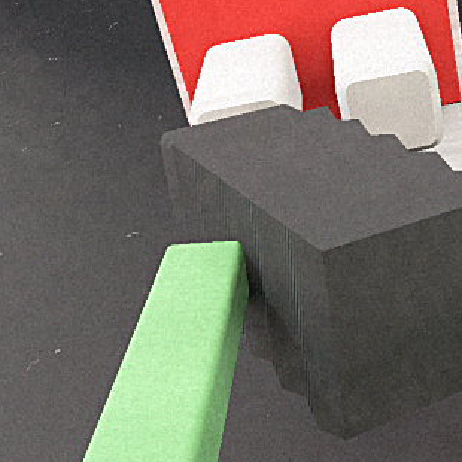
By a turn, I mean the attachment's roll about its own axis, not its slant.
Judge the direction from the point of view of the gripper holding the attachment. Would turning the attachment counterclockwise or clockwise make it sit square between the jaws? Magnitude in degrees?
Clockwise, 2°
